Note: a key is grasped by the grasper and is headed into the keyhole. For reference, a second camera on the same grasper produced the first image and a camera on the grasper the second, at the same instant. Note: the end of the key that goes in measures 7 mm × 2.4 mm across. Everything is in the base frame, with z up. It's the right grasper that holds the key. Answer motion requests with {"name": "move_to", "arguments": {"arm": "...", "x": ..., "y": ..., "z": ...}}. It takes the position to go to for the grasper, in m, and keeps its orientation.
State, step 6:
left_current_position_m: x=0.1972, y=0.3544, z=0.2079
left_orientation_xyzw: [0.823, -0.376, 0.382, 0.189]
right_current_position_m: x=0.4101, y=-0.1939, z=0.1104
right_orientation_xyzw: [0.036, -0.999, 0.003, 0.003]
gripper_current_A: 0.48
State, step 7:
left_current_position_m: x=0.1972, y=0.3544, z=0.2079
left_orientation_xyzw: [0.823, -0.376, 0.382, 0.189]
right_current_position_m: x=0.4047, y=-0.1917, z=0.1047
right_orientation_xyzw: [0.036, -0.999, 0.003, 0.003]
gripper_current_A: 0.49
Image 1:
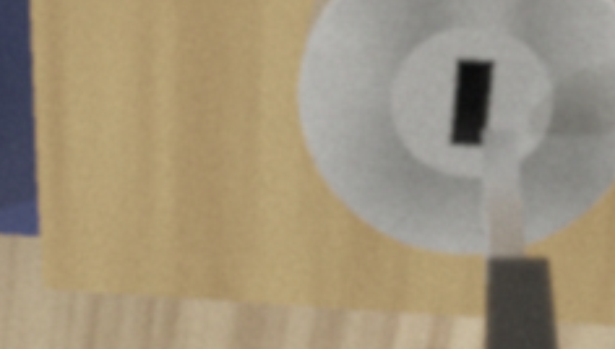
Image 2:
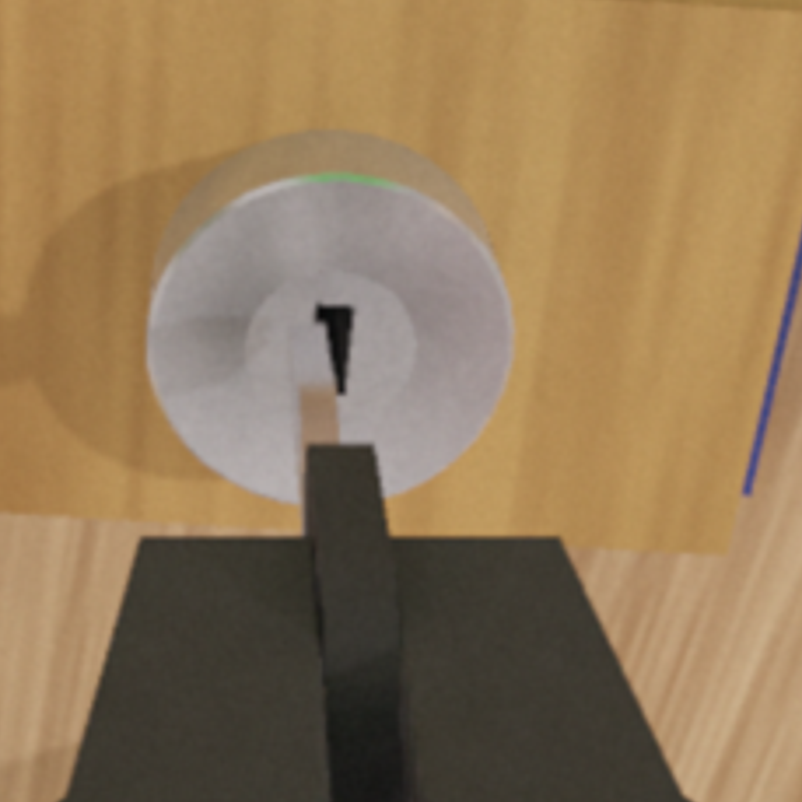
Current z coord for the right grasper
0.1047 m
